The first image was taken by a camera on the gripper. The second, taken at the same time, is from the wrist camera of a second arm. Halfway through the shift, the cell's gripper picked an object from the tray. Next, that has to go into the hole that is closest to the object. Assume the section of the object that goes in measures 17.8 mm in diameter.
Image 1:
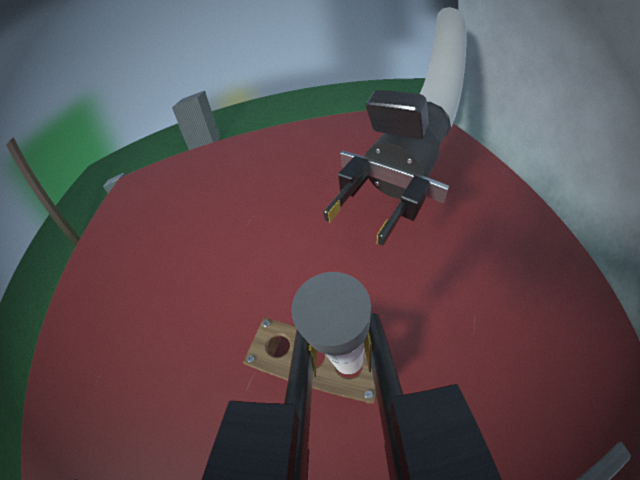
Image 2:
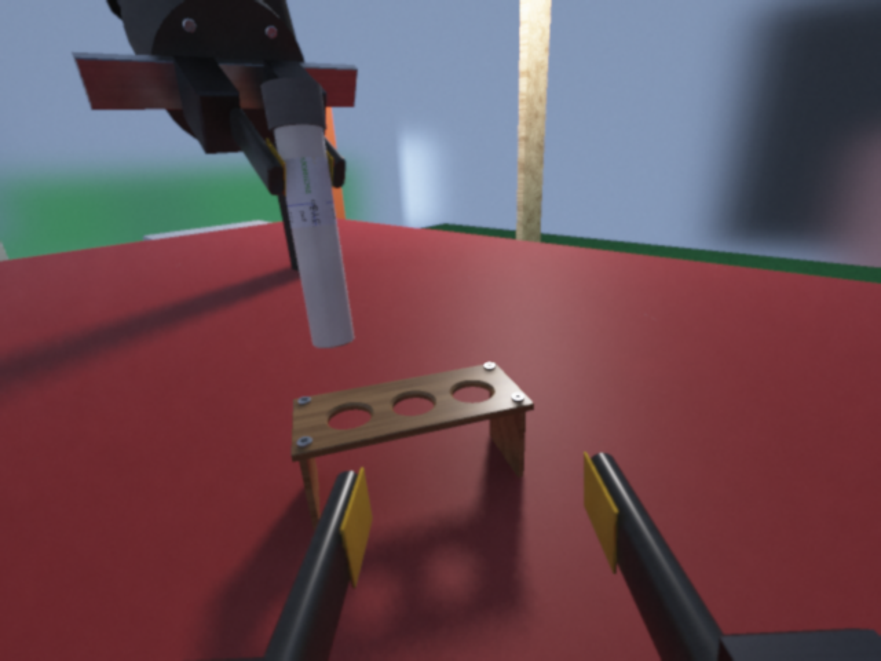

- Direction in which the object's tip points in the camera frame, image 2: [0.09, 0.96, 0.27]
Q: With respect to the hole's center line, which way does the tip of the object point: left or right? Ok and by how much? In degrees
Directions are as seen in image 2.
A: Right, 1°
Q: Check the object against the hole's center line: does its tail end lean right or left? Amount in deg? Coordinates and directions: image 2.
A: Left, 1°
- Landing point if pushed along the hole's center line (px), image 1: (349, 372)
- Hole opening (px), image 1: (349, 365)
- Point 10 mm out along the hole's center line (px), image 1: (349, 362)
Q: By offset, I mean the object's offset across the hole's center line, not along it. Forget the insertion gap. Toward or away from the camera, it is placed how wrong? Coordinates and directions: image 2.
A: Too far away from the camera
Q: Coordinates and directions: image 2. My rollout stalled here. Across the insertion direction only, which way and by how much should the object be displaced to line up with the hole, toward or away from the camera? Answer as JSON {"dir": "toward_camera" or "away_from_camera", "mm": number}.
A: {"dir": "toward_camera", "mm": 5.2}
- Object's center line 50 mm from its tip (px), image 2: (314, 224)
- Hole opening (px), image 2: (349, 415)
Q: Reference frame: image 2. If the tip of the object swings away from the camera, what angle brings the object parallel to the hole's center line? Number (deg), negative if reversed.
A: 7
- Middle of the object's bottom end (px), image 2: (334, 342)
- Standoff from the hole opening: 34.2 mm
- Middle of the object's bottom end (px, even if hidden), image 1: (348, 360)
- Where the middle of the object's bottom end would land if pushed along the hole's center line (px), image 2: (344, 409)
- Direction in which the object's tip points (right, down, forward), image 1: [0.15, 0.58, 0.80]
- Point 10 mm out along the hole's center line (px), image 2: (346, 396)
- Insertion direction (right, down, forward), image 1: [0.12, 0.67, 0.73]
